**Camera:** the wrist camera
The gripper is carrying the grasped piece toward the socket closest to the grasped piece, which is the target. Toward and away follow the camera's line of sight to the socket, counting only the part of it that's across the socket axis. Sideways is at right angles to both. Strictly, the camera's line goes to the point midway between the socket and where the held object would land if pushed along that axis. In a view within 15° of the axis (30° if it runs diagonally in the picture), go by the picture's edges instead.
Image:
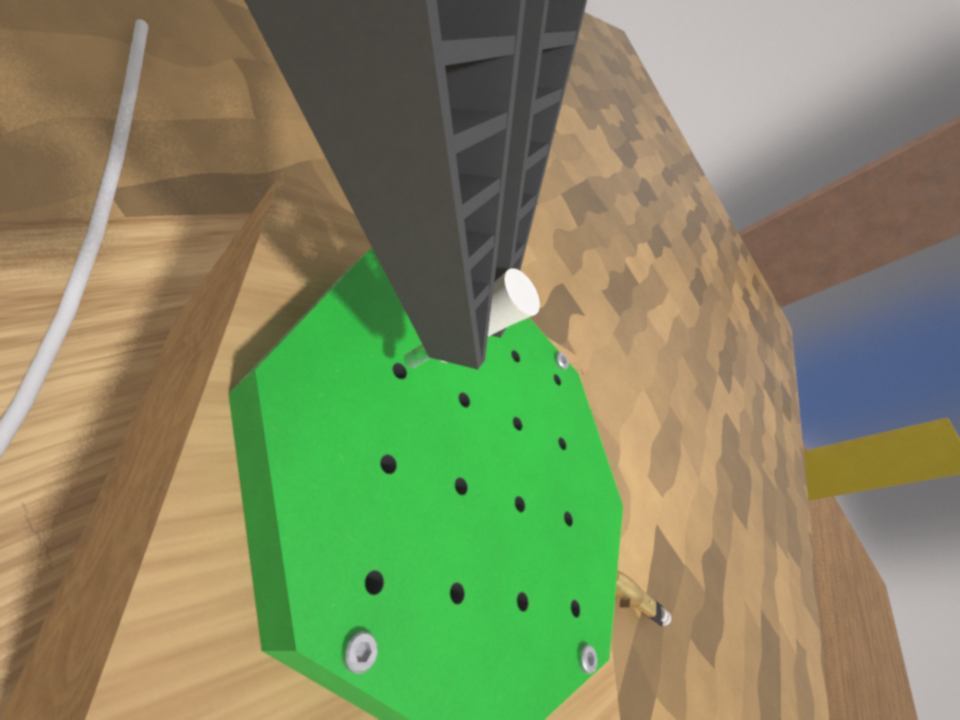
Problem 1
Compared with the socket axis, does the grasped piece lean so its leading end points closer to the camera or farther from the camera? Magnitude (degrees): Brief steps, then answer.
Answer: If it were straight, the grasped piece would be seen about 45° from end-on
It's seen about 45° from end-on
Its back end leans 45 - 45 = 0°
Final answer: 0°

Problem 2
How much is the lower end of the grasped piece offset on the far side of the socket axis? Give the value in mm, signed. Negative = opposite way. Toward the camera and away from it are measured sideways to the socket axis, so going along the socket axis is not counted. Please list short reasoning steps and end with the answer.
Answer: Leading end at (410, 360), socket at (399, 371)
Gap along the axis ≈ 8.7 mm
Pushed straight in, it lands at (388, 374)
Its miss has a component of 11.8 px closer to the camera
Scale that way ≈ 3.07 px/mm
Offset = 11.8 / 3.07 = 3.8 mm
Final answer: -3.8

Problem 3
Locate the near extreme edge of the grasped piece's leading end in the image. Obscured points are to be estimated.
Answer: (405, 363)

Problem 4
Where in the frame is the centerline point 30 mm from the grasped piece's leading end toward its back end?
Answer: (505, 302)

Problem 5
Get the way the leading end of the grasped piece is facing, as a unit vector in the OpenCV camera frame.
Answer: [-0.69, 0.37, 0.62]

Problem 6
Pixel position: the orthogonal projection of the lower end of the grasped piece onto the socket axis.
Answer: (421, 357)
